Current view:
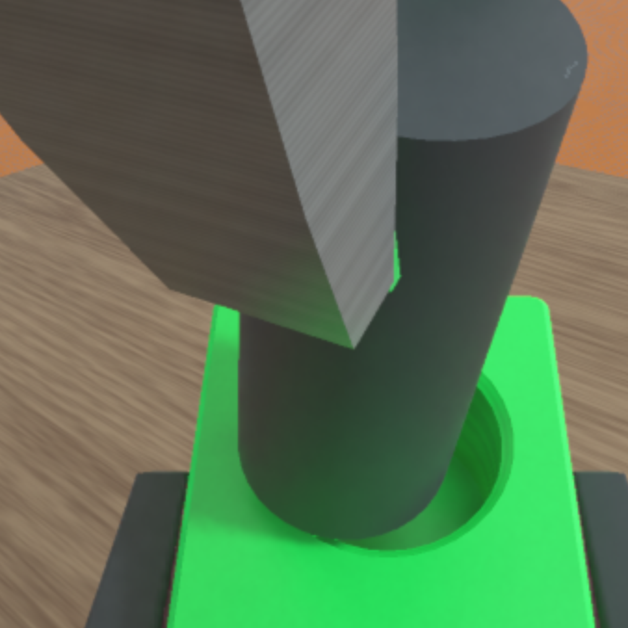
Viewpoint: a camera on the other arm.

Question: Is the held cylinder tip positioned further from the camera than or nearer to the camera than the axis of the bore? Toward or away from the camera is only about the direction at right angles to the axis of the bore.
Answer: Nearer
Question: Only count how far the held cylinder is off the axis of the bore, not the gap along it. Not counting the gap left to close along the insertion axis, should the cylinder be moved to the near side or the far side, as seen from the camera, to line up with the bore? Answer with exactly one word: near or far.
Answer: far
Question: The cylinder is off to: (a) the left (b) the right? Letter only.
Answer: a
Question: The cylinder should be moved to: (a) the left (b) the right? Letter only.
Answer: b
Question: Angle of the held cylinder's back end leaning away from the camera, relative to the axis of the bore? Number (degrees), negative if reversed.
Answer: 1
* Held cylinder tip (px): [344, 440]
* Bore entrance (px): [387, 435]
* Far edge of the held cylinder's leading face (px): [343, 355]
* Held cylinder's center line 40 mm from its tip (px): [399, 118]
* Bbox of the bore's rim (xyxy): [271, 342, 503, 544]
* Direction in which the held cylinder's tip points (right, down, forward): [-0.12, 0.64, 0.76]
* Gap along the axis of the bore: 2 mm
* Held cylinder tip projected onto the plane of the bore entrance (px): [345, 450]
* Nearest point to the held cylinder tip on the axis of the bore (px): [387, 426]
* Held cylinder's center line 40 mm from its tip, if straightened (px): [325, 125]
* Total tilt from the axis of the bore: 7°
